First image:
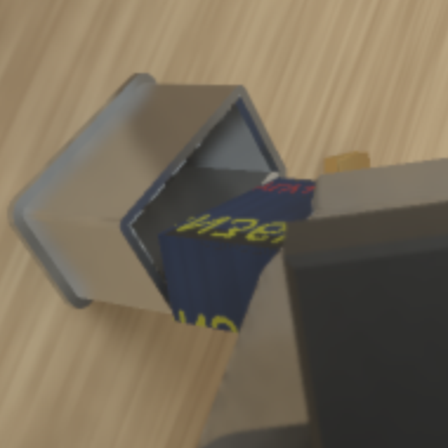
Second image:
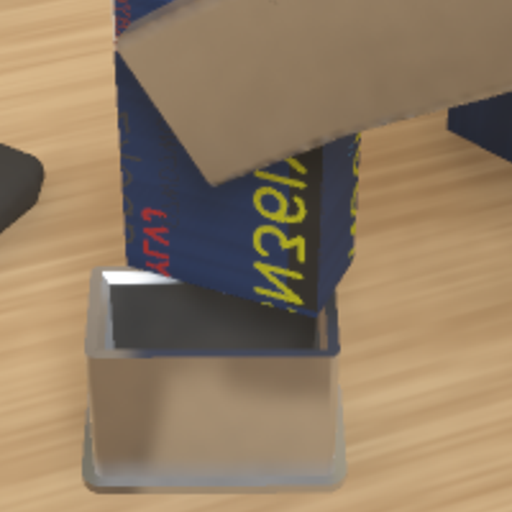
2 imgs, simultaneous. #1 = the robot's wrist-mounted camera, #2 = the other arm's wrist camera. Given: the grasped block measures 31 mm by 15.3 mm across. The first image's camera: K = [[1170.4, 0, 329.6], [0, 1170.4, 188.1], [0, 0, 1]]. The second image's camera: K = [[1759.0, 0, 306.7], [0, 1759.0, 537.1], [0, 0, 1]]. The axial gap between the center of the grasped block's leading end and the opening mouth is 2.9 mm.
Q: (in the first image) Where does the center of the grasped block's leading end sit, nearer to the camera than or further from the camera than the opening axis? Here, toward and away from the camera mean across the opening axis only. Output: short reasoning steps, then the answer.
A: The first image: tip at [226, 245], opening at [209, 197]
The second image: tip at [240, 265], opening at [212, 310]
Let g be the gap along the axis, d the offset away from the first image's camera, and s the offset downward in the first image
s ≈ 8.0 mm
In the first image it looks 3.6 mm out along the axis: 0.73 g + 0.68 d - 0.02 s = 3.6
In the second image it looks 4.4 mm across the axis (right is positive): -0.67 d + 0.74 s = 4.4
Solving: g = 3.0 mm, d = 2.3 mm
Answer: Further
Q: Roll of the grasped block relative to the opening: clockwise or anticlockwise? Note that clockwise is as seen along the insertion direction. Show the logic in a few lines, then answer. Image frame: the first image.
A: Across its tip, its midline runs from [219, 206] to [232, 284]
Matched to the opening, that would run from [208, 215] to [243, 274]
So it's rolled about 24° clockwise
Answer: Clockwise
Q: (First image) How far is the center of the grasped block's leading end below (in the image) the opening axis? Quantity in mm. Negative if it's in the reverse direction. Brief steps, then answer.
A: Tip at [226, 245], opening at [209, 197]
Gap along the axis ≈ 2.9 mm
Pushed straight in, it lands at [213, 244]
Its miss has a component of 46.1 px toward the bottom of the picture
Scale that way ≈ 5.74 px/mm
Offset = 46.1 / 5.74 = 8.0 mm
Answer: 8.0
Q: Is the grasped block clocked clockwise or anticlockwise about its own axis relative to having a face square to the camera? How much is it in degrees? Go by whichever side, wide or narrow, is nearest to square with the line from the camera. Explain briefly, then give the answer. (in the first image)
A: Across its tip, its midline runs from [219, 206] to [232, 284]
Square to the camera, that would run from [231, 204] to [220, 286]
So it's rolled about 25° anticlockwise
Answer: Anticlockwise, 25°
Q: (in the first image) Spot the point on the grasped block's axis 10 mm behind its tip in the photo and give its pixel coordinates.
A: [270, 251]
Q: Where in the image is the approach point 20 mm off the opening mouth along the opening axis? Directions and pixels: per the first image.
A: [299, 205]
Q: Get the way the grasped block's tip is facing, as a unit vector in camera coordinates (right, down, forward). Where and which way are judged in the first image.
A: [-0.79, -0.06, 0.60]
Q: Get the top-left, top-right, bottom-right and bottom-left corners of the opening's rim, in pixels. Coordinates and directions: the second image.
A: [108, 277], [316, 277], [320, 344], [103, 345]
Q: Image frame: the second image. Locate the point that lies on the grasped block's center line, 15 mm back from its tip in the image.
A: [240, 182]
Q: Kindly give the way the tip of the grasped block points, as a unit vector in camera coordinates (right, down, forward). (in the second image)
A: [-0.03, 0.69, 0.72]
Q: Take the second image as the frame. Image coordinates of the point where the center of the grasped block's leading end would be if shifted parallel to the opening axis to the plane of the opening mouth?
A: [240, 280]
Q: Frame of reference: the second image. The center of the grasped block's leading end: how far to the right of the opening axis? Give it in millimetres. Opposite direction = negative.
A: 4.3
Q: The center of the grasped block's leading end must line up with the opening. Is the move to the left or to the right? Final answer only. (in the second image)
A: Left
